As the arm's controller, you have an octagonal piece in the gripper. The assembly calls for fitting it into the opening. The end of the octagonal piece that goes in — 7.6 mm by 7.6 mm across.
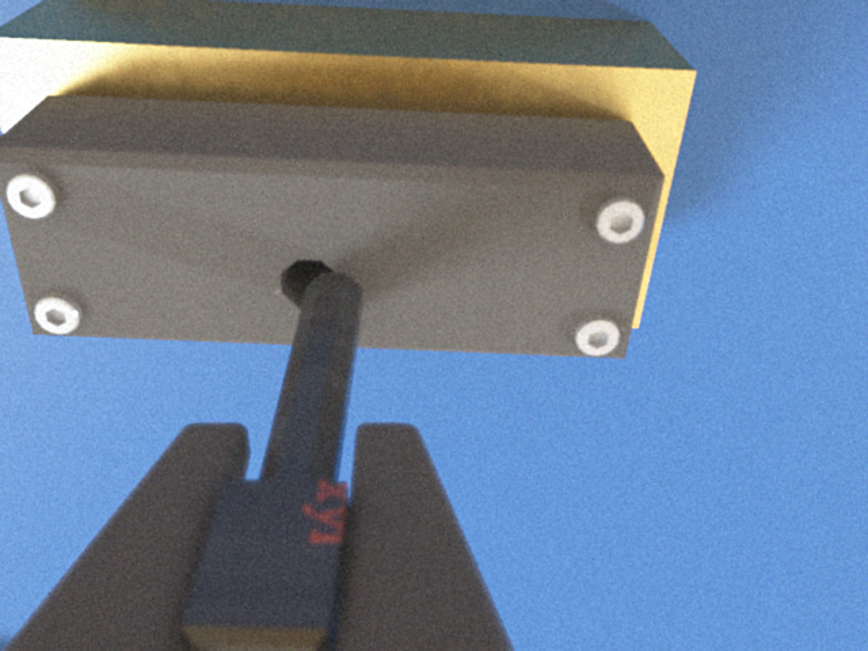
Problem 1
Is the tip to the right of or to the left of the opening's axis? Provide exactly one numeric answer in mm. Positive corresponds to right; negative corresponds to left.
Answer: 3.7

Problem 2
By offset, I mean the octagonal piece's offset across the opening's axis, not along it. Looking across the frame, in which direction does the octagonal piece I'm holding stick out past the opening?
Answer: To the right.

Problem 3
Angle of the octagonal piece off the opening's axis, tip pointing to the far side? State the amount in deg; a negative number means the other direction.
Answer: -2

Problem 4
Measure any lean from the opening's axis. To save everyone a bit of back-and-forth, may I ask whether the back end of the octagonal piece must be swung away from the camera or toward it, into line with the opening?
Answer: Toward

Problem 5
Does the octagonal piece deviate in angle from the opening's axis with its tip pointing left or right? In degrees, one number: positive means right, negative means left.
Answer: 1

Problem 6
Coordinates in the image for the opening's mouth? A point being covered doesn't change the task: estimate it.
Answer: (309, 285)

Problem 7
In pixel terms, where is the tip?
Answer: (335, 296)

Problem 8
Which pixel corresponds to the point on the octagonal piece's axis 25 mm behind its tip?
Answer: (311, 418)

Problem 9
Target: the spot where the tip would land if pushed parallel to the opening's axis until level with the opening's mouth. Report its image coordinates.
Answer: (336, 286)
